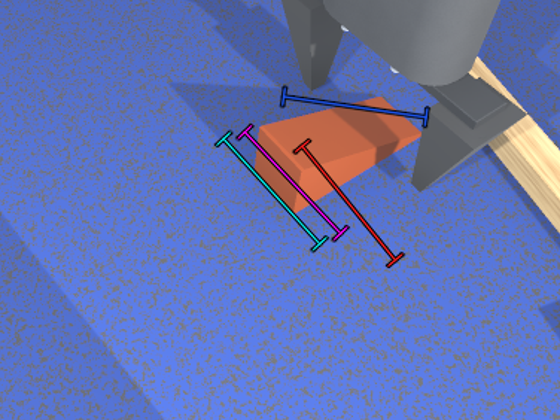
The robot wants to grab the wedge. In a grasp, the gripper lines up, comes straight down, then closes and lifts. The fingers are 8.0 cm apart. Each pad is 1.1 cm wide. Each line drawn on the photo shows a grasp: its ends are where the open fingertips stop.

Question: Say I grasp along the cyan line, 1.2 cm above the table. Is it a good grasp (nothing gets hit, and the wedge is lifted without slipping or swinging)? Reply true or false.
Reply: true
